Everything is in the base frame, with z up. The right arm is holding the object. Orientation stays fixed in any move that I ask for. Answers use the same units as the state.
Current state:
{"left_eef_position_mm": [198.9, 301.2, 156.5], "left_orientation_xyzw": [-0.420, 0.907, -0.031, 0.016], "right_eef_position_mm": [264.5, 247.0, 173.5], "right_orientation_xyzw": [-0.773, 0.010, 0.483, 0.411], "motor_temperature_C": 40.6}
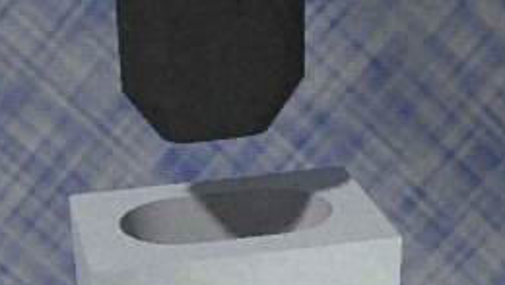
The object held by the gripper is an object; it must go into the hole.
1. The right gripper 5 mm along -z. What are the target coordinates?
[264.5, 247.0, 168.5]
